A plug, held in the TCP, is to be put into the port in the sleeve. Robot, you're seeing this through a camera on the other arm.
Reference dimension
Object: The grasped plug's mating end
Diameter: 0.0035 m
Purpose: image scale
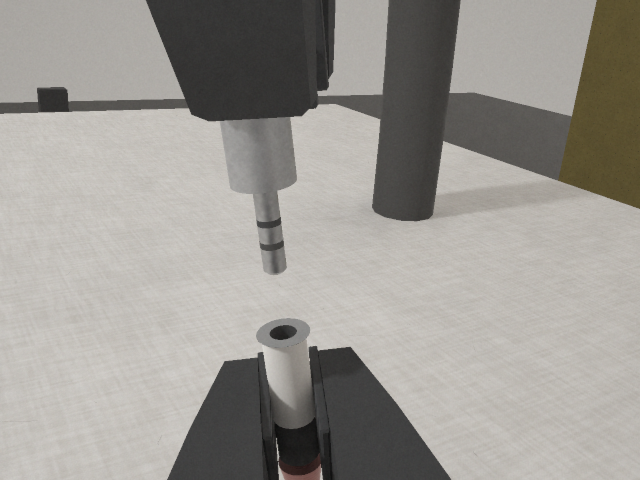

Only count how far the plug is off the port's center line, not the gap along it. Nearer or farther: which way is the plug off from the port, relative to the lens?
Farther

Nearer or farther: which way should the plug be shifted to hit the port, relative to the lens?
Nearer

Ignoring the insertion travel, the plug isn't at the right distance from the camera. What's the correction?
Bring it closer to the camera.
